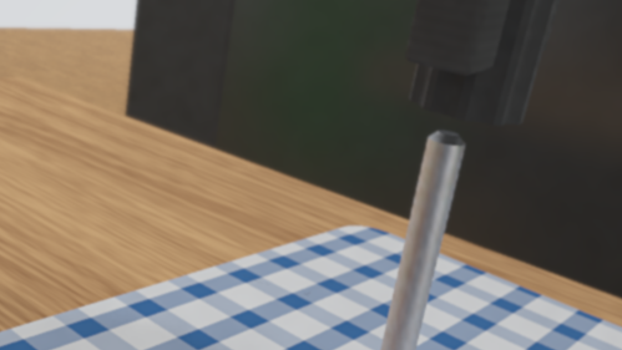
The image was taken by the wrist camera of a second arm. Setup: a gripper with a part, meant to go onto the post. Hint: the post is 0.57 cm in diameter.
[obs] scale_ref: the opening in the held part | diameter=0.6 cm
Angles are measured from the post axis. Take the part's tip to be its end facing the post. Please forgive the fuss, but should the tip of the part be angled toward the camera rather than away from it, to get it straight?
Yes
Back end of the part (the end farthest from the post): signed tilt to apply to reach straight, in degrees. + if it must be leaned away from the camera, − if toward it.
3°
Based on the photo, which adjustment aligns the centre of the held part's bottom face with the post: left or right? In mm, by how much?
2 mm left
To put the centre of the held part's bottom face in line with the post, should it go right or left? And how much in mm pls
2 mm left
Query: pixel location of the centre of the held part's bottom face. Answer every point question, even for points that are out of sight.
[465, 107]
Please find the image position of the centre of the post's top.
[448, 133]
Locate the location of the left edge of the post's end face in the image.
[438, 130]
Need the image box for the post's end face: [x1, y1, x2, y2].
[438, 130, 458, 135]
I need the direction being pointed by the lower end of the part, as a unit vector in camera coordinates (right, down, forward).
[-0.13, 0.93, 0.35]
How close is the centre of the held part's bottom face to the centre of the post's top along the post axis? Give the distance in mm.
4 mm
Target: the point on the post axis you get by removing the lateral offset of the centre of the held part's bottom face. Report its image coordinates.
[454, 106]
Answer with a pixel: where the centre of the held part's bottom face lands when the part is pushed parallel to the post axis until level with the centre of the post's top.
[459, 134]
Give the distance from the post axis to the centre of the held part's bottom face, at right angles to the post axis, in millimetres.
2
